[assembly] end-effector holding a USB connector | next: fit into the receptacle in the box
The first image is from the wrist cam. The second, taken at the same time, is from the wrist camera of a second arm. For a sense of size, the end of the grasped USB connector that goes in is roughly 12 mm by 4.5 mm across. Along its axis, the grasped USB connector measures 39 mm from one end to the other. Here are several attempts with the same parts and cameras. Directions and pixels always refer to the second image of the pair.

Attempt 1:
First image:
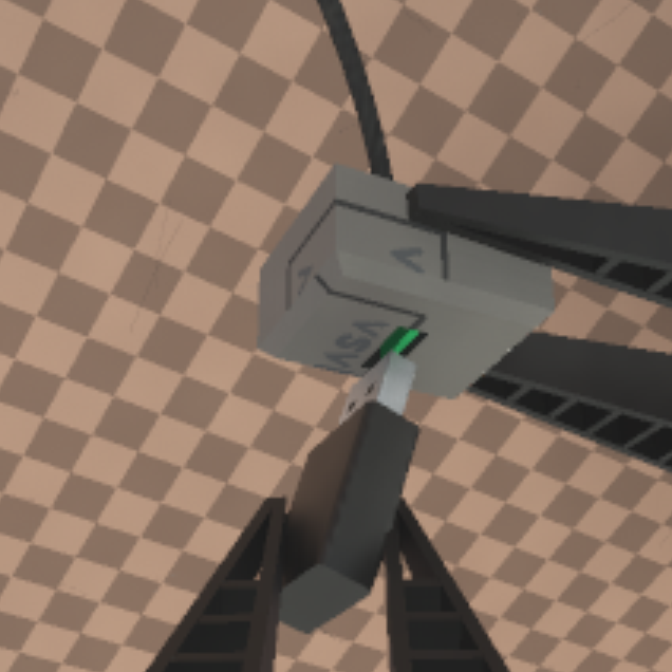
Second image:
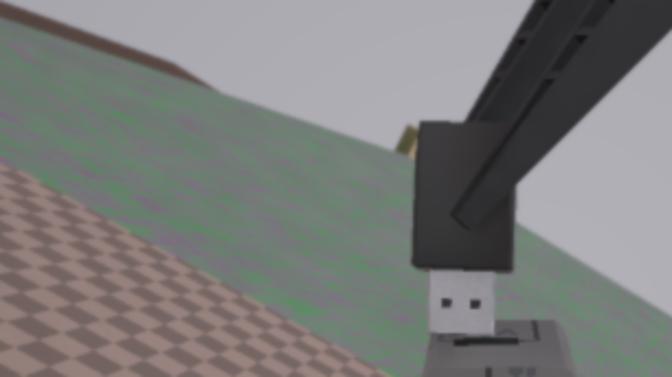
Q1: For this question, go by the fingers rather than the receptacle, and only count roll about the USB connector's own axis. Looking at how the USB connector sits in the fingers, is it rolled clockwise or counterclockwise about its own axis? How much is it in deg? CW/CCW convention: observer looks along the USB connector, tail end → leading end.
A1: clockwise, 31 degrees
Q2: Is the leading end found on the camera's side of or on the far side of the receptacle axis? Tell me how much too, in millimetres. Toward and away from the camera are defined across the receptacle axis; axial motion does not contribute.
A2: camera's side, 0.5 mm
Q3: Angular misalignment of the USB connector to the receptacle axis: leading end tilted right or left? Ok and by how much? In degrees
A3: left, 3 degrees
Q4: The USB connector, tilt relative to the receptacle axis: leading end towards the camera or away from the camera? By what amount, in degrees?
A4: towards, 18 degrees

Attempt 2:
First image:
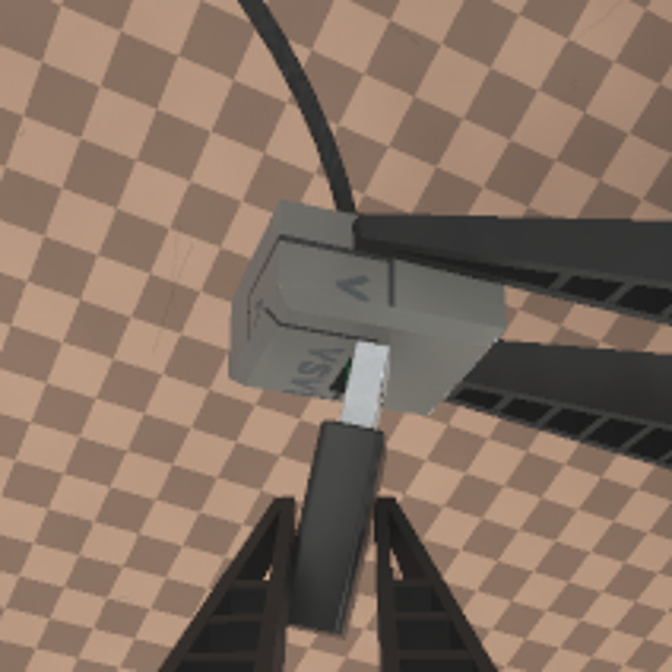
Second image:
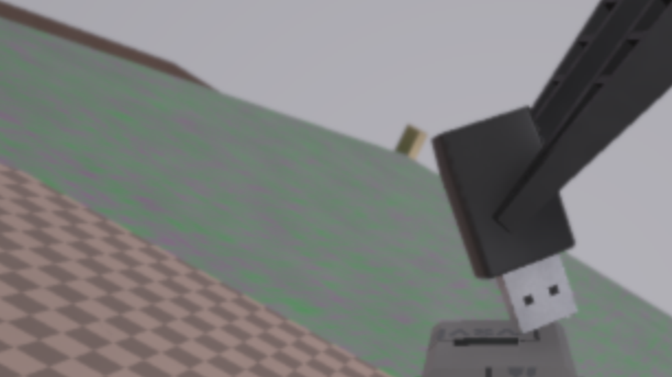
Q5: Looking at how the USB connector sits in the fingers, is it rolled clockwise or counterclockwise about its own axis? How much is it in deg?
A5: counterclockwise, 2 degrees
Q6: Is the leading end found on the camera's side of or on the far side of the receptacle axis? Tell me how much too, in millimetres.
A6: far side, 1.7 mm
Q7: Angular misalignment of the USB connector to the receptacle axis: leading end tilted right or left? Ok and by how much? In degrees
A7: right, 18 degrees
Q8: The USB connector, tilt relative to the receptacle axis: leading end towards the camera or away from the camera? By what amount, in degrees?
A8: towards, 6 degrees

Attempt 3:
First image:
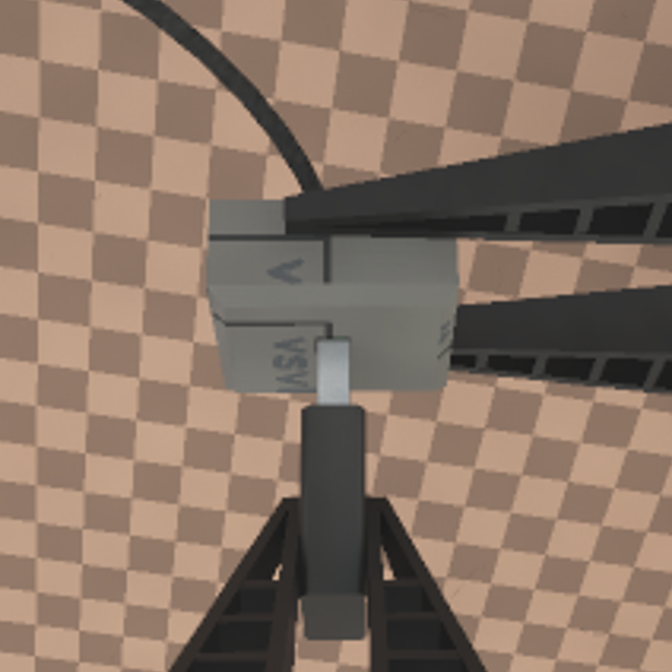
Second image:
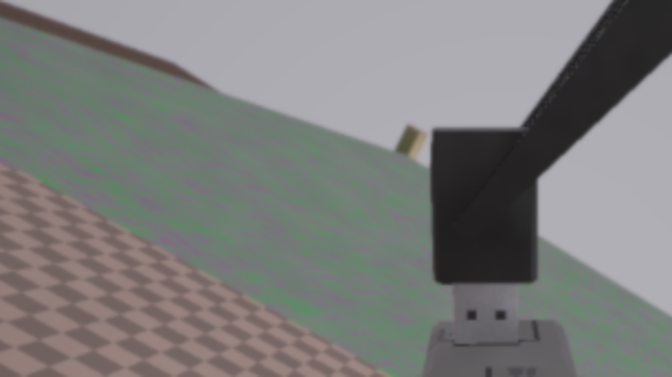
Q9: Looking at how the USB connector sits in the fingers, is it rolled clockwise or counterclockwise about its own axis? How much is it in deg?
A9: 0 degrees
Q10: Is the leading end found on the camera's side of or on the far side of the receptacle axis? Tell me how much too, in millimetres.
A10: camera's side, 0.1 mm
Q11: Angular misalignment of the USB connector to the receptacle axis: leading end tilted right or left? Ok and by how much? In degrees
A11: 0 degrees
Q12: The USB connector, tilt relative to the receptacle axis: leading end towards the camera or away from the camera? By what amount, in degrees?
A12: 0 degrees
